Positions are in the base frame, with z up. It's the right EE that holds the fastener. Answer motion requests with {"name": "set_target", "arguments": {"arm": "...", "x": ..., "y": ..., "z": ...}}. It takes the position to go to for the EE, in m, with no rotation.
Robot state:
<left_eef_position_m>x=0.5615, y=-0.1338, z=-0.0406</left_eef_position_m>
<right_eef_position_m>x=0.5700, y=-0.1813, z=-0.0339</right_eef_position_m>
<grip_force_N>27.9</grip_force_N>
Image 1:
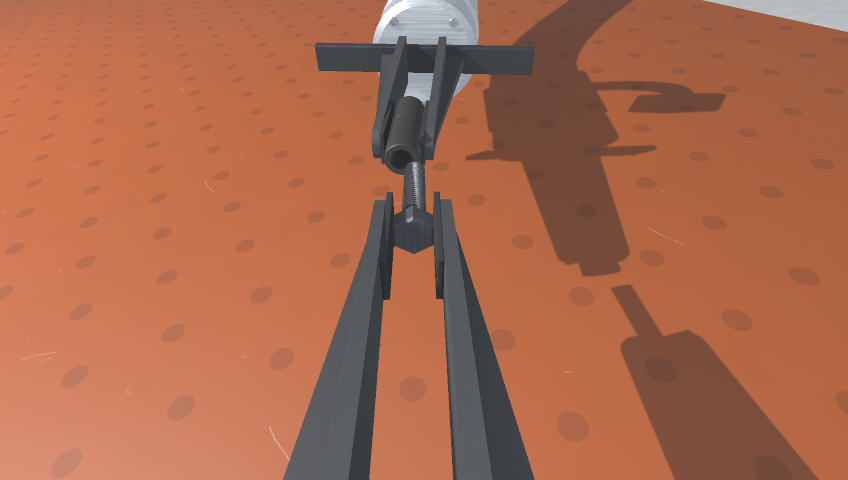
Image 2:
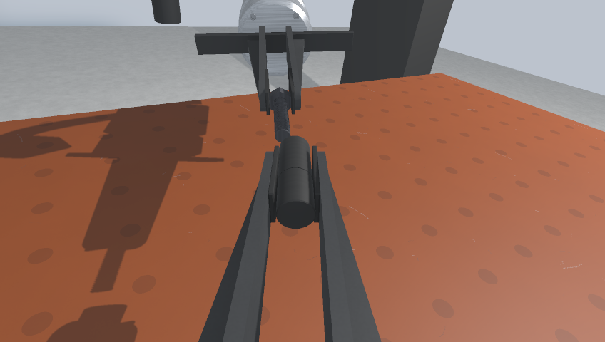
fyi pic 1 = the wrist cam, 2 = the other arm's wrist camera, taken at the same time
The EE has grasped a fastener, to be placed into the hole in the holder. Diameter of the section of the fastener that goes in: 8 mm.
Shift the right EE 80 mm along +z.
{"name": "set_target", "arguments": {"arm": "right", "x": 0.5700, "y": -0.1813, "z": 0.0461}}
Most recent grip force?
27.9 N
